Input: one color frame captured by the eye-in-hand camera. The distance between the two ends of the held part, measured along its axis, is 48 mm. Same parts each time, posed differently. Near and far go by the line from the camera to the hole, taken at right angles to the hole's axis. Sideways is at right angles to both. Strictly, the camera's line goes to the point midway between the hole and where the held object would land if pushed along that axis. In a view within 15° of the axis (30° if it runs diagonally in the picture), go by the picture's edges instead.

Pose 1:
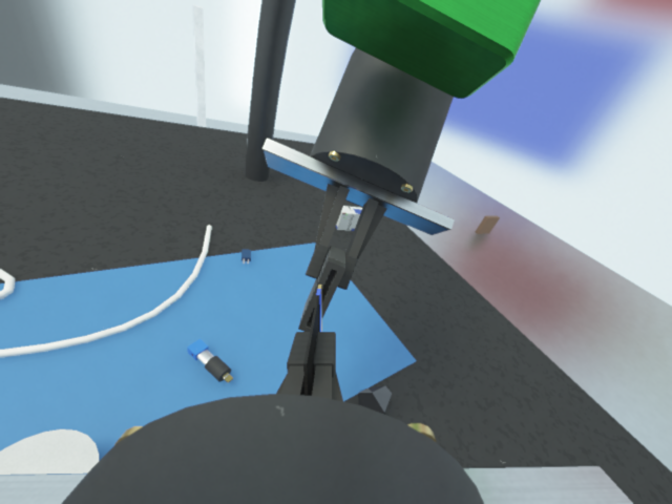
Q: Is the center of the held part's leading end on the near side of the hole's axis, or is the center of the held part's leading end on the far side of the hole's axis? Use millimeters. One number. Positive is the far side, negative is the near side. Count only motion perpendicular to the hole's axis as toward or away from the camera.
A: 3.4
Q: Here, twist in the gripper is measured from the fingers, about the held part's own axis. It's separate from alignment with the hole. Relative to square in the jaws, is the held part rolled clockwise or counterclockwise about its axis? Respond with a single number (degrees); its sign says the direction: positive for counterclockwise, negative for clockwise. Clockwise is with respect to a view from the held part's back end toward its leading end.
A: 0
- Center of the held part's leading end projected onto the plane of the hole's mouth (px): [322, 307]
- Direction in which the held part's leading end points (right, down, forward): [-0.02, -0.26, 0.97]
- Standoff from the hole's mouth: 8.2 mm

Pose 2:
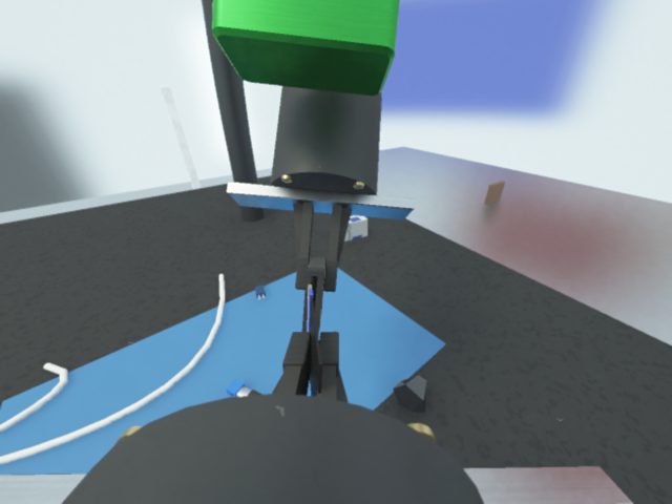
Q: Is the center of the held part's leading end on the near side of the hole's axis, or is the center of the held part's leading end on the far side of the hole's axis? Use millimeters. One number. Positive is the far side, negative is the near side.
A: -3.6
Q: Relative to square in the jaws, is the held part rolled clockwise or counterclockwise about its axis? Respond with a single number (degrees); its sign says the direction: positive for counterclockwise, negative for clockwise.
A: -3
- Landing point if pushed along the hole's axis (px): [313, 299]
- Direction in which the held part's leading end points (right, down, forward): [-0.18, -0.27, 0.95]
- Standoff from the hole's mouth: 17.2 mm

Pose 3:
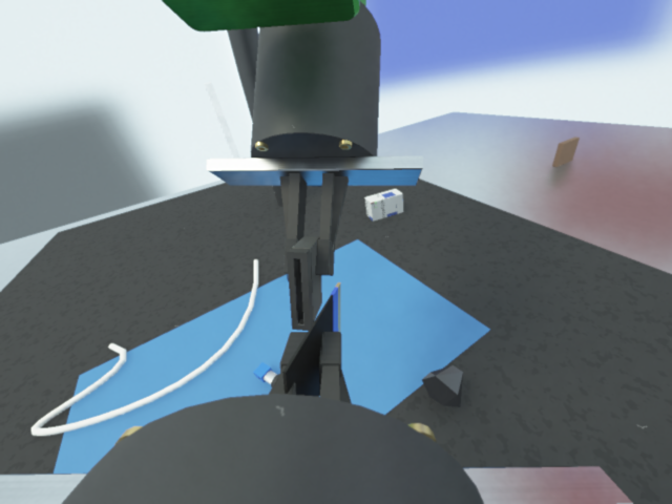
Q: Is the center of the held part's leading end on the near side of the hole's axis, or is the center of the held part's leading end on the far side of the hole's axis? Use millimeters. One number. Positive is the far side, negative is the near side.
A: 0.0
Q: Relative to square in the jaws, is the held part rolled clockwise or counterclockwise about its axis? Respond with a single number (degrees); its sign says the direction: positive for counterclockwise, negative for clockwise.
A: 0
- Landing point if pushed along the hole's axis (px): [340, 312]
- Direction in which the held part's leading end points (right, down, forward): [0.23, -0.32, 0.92]
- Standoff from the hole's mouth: 1.7 mm

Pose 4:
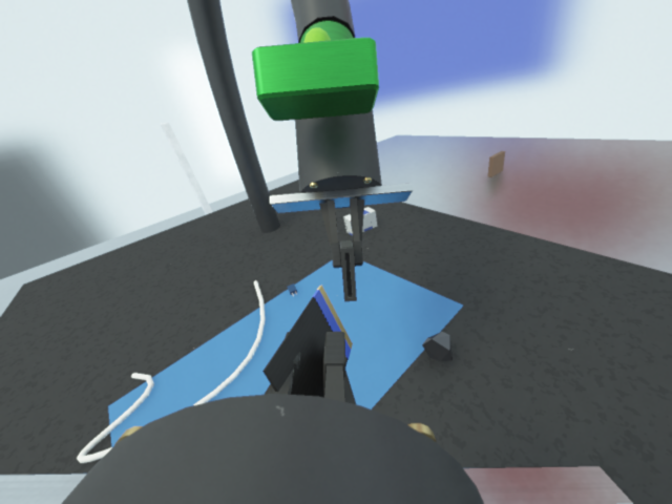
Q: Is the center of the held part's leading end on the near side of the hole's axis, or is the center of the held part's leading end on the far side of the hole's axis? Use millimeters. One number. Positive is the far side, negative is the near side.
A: -4.8
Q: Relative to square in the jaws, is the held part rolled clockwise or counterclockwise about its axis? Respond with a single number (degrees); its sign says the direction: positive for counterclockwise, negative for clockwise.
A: 27
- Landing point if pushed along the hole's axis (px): [337, 268]
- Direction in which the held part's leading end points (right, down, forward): [0.18, -0.30, 0.94]
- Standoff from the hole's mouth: 61.0 mm

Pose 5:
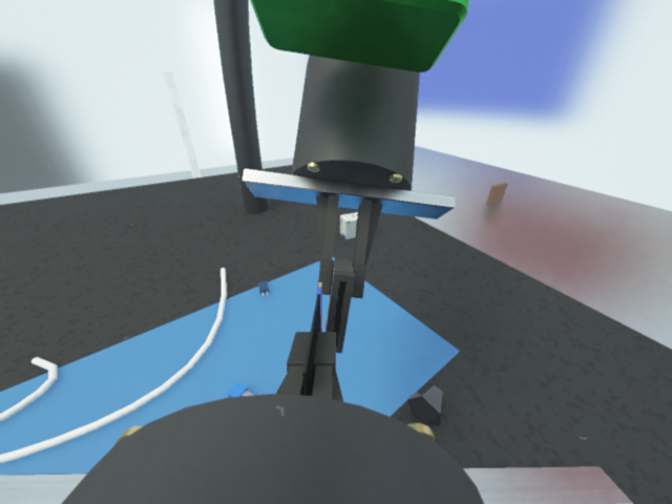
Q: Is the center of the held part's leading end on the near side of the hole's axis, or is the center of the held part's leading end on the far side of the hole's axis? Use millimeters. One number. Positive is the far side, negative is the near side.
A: -0.5
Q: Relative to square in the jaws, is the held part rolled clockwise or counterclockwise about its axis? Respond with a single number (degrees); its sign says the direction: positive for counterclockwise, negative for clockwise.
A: 0
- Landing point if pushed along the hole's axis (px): [321, 313]
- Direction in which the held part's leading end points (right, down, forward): [-0.01, -0.32, 0.95]
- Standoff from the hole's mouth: 0.8 mm
